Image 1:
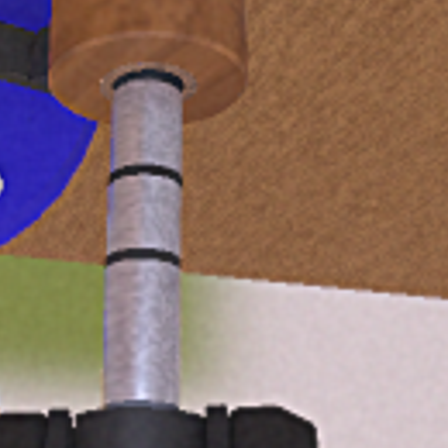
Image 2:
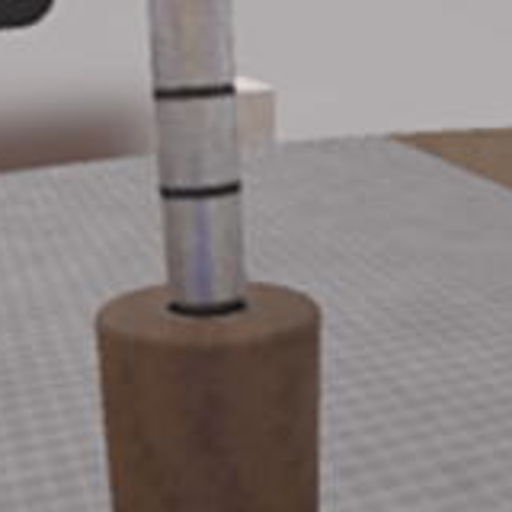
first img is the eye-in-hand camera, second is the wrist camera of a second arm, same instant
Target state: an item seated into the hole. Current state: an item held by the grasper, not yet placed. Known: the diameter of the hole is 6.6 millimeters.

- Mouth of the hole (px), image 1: (148, 86)
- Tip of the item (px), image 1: (148, 88)
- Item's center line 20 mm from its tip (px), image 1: (142, 300)
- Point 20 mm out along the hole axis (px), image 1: (149, 299)
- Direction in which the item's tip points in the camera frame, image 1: [-0.01, -0.95, 0.31]
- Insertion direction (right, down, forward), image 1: [-0.04, -0.95, 0.29]
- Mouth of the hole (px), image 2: (207, 306)
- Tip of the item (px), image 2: (207, 303)
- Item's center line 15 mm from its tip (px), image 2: (195, 116)
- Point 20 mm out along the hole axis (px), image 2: (201, 54)
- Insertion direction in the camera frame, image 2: [0.00, 0.93, 0.36]
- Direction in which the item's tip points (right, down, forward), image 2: [0.04, 0.93, 0.36]
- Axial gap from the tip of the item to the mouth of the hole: 0.2 mm
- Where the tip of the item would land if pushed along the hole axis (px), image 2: (207, 306)
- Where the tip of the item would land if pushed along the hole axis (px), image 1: (148, 86)
